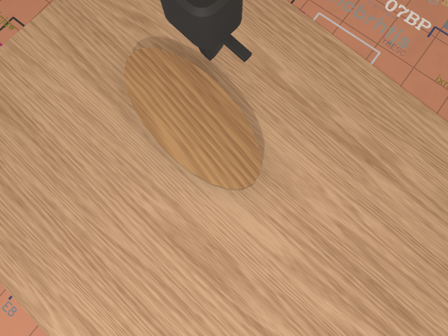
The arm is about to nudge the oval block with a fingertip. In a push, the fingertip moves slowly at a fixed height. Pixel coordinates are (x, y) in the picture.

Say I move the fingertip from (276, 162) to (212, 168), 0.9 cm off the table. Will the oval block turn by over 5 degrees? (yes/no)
yes

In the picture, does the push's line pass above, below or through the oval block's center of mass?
Below it

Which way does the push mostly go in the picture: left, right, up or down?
left
